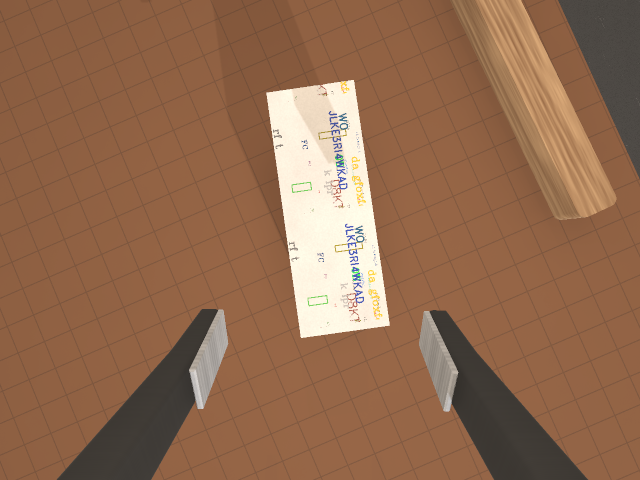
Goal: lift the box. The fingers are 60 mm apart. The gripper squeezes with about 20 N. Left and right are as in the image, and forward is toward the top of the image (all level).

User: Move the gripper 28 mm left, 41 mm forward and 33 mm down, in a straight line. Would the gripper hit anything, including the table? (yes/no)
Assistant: no

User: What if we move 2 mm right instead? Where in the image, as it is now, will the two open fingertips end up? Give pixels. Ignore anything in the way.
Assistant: (232, 326) and (427, 327)

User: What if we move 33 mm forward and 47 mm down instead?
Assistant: (257, 228) and (390, 228)

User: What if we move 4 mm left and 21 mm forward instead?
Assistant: (212, 257) and (406, 258)
